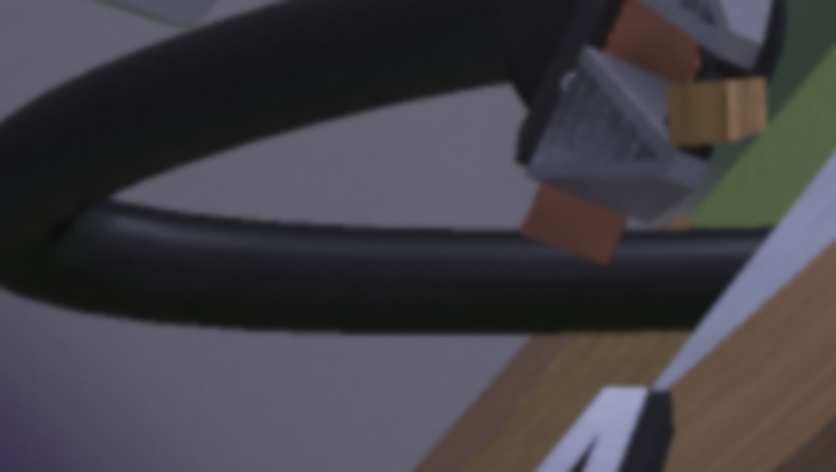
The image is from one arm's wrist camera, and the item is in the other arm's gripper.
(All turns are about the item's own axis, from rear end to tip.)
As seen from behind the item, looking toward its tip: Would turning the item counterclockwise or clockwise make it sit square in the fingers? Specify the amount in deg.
counterclockwise, 27 deg
